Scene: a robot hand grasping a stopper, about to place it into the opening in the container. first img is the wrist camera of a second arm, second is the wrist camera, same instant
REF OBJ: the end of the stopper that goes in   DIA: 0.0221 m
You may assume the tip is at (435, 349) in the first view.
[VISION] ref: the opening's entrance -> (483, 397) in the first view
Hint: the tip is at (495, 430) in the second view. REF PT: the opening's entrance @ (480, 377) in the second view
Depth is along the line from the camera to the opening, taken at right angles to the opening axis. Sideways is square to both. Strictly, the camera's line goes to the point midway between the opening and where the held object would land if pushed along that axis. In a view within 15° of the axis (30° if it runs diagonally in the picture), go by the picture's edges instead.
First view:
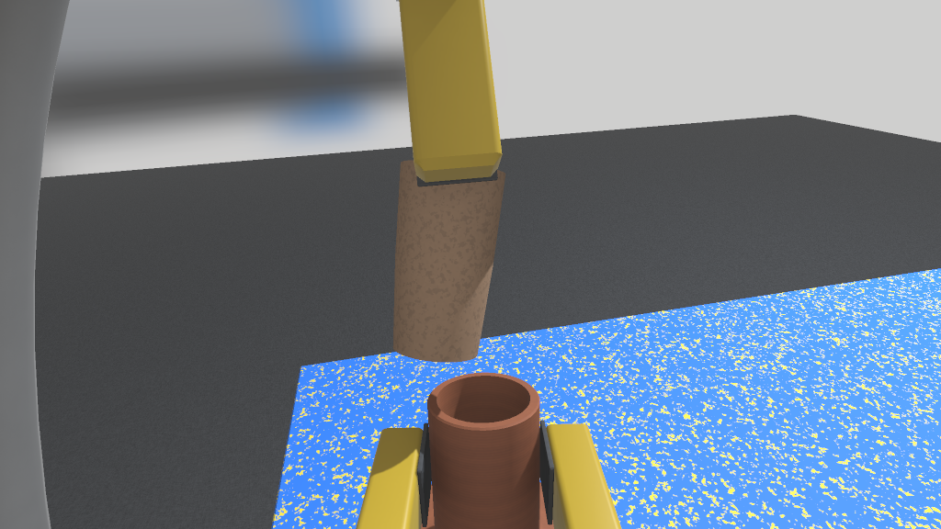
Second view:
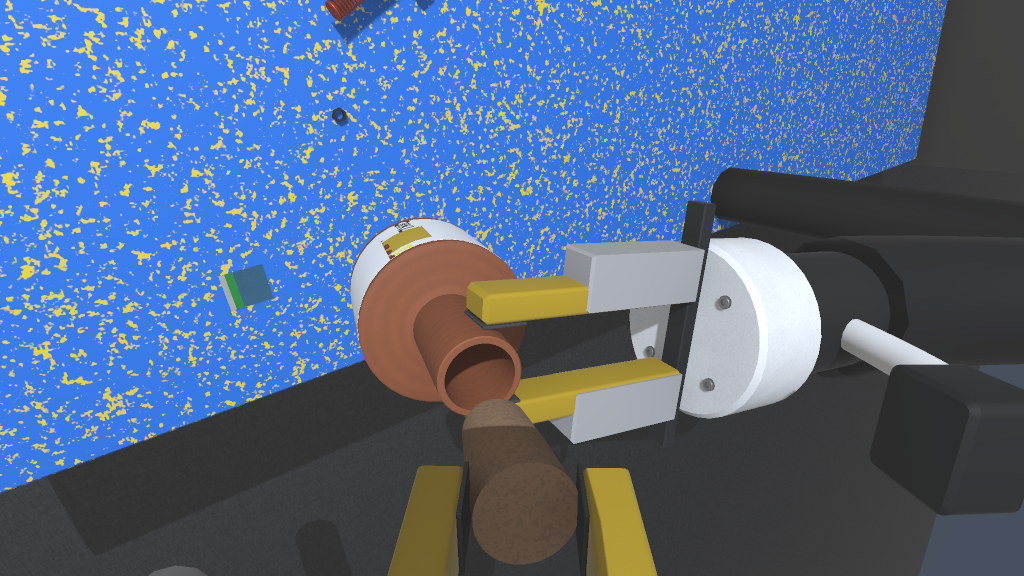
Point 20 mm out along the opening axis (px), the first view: (480, 317)
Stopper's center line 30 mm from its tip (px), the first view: (448, 219)
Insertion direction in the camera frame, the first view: [0.03, 0.97, 0.23]
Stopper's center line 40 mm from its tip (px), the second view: (526, 510)
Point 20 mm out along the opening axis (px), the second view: (501, 410)
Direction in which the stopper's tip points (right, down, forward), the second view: [-0.19, -0.16, 0.97]
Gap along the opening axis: 13 mm
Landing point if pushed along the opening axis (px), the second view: (482, 408)
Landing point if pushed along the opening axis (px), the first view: (438, 401)

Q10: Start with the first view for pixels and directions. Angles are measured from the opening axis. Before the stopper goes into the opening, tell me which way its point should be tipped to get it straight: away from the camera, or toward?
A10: Away

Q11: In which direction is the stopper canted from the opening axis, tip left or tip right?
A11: Left

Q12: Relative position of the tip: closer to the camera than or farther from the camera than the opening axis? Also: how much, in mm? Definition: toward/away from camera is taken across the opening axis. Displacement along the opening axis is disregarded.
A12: Closer, 1 mm

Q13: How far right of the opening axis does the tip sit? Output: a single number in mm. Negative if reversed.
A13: -11

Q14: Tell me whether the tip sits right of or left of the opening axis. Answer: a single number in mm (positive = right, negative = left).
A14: -11
